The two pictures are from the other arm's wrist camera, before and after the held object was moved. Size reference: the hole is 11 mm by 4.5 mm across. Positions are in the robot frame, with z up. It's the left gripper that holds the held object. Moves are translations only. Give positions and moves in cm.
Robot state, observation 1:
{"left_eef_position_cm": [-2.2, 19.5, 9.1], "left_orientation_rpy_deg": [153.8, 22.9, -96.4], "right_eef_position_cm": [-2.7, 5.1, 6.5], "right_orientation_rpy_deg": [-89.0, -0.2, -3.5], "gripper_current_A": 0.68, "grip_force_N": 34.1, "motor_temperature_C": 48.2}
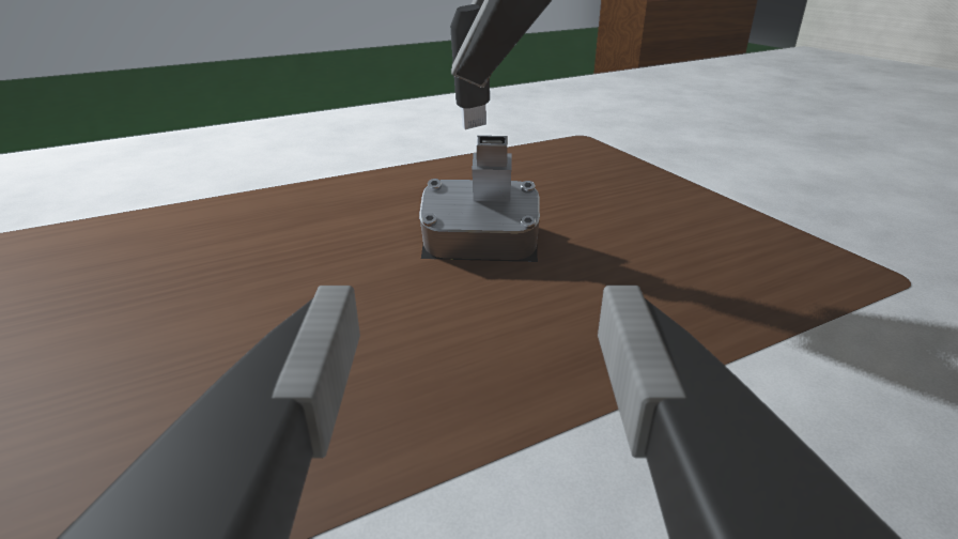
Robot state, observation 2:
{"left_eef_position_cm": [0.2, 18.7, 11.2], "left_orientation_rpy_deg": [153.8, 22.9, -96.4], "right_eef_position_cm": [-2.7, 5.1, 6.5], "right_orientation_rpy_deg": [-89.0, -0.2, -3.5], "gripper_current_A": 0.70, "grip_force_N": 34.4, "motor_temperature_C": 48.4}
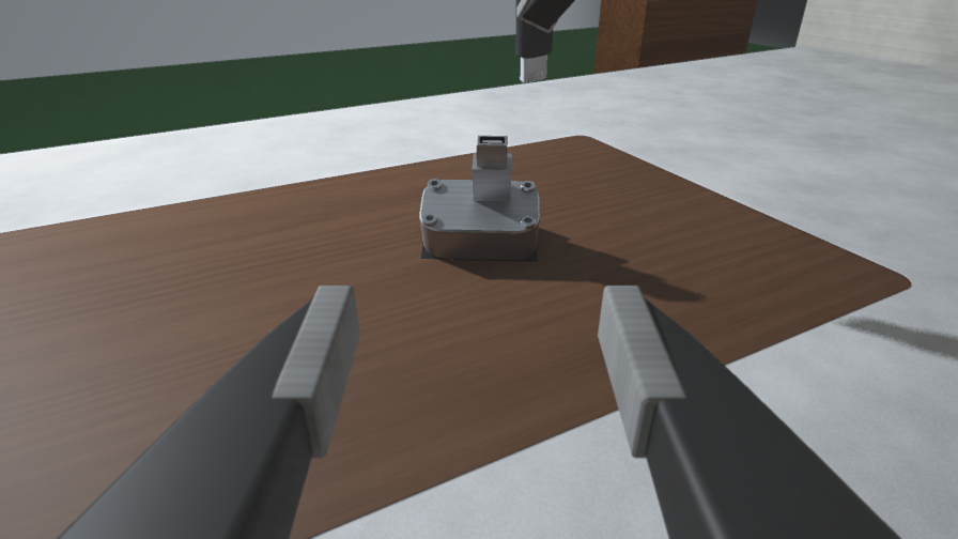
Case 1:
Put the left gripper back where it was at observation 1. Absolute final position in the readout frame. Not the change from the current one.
[-2.2, 19.5, 9.1]
